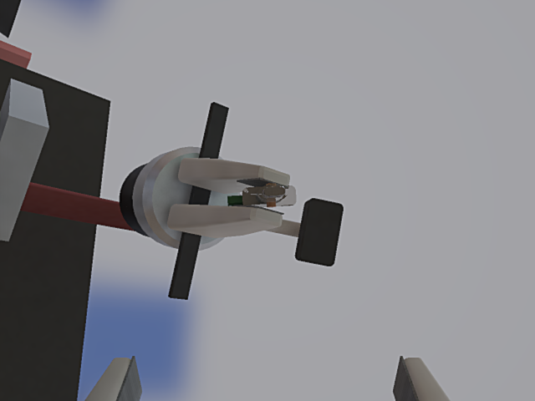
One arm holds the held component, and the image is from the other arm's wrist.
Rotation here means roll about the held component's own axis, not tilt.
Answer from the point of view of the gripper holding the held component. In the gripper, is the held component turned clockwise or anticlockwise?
clockwise
